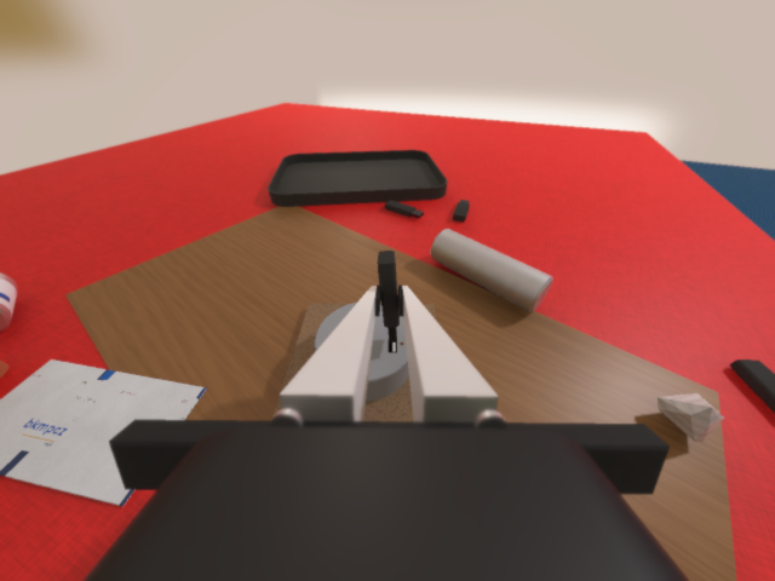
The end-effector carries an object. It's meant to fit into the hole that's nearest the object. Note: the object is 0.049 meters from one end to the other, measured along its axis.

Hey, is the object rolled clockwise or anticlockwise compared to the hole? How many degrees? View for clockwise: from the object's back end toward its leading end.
0°
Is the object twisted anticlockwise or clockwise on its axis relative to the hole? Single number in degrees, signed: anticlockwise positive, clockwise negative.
0
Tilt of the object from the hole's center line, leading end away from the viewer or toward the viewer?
Toward
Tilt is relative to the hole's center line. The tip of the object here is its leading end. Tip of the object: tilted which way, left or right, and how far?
5° to the right
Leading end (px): [393, 335]
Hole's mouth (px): [392, 343]
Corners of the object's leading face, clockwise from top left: [389, 329], [397, 328], [397, 342], [389, 343]
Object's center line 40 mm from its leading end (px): [387, 274]
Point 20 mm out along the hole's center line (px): [393, 321]
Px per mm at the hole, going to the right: 1.7
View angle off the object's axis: 49°
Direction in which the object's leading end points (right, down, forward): [0.08, 0.86, 0.51]
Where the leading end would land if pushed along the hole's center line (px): [393, 343]
